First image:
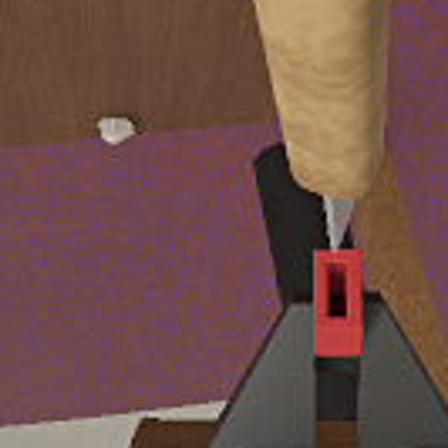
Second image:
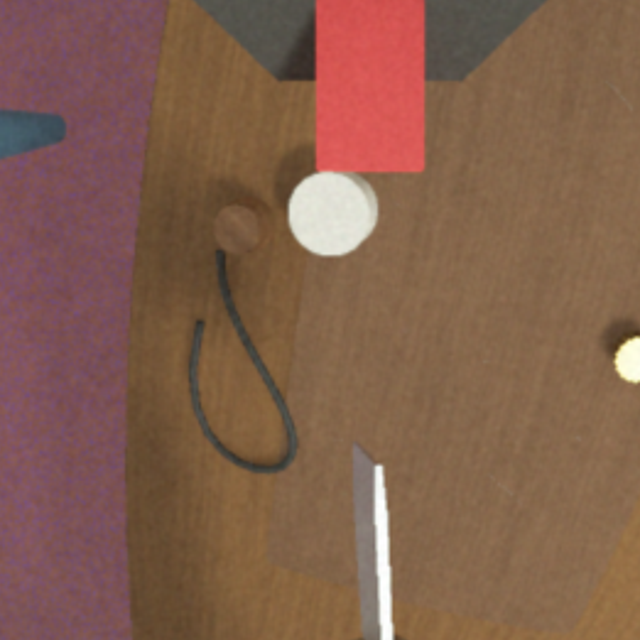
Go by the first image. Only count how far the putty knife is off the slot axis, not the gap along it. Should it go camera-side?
No.
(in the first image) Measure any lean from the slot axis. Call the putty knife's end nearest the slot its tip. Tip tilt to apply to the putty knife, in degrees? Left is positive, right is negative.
+2°
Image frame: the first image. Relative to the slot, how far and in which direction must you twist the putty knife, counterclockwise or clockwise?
Twist it 20° counterclockwise.
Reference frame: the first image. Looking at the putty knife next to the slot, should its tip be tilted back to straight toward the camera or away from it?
Its tip should be tilted back toward the camera.
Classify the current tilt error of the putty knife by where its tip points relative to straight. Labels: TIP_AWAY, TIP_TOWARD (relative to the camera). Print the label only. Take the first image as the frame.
TIP_AWAY
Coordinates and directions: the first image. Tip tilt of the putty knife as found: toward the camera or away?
As found, the tip is tilted 6° away from the camera.
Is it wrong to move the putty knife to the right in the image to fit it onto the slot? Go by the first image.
Yes
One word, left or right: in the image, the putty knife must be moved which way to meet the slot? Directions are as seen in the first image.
left
